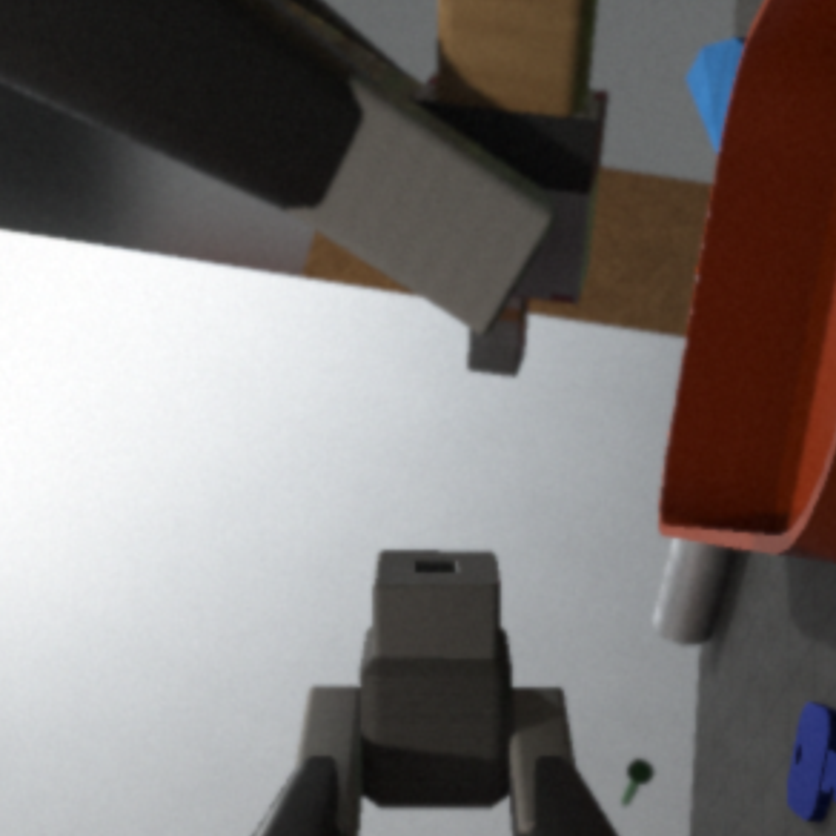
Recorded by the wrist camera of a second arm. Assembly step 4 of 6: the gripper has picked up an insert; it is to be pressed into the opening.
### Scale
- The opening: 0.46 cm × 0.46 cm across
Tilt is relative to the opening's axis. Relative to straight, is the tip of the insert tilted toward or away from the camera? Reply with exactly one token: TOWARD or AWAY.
AWAY

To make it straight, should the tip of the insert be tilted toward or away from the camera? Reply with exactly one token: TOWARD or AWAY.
TOWARD

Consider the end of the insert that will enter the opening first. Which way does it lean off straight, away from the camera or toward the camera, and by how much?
Away from the camera, 20.1°

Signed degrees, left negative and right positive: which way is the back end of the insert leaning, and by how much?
+1.7°

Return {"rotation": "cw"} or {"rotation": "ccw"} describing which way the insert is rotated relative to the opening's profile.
{"rotation": "cw"}

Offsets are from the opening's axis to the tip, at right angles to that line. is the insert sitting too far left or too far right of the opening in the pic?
too far right

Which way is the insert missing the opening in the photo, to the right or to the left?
It's missing it to the right.

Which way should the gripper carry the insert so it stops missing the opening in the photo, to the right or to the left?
It should carry it to the left.

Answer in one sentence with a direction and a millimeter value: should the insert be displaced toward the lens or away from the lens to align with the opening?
It should be displaced 27.0 mm away from the lens.

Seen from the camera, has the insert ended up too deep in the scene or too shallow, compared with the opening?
Too shallow
